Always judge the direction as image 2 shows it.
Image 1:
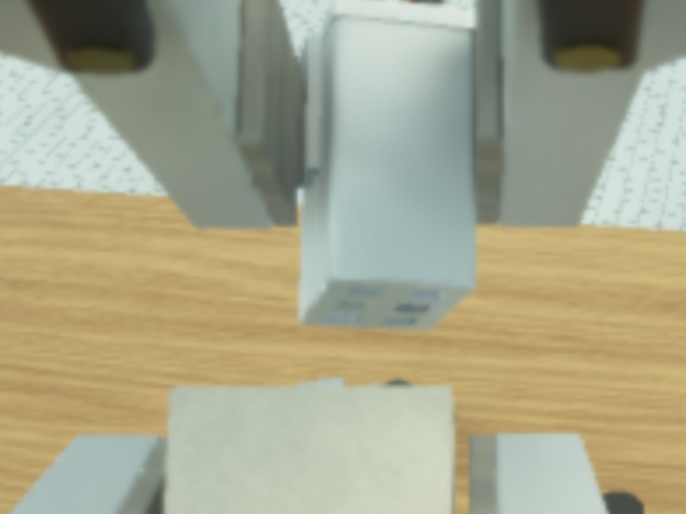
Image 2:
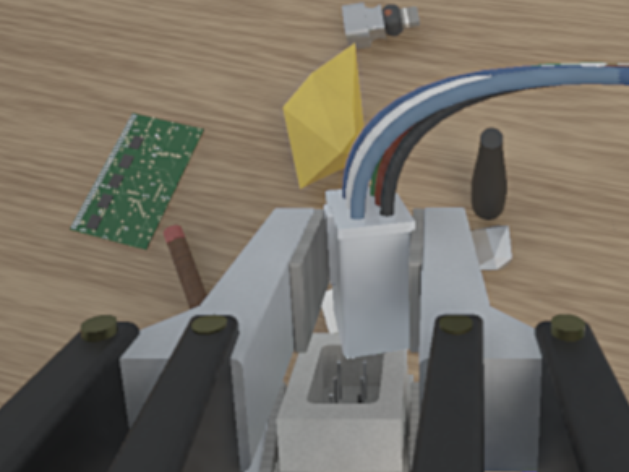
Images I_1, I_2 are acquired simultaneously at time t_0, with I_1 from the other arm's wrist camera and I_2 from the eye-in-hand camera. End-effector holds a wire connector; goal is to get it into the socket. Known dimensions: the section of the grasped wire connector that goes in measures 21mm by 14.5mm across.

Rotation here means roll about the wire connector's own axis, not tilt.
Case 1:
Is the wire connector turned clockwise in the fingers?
no
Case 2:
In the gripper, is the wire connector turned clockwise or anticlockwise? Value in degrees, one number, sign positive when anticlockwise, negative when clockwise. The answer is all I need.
15
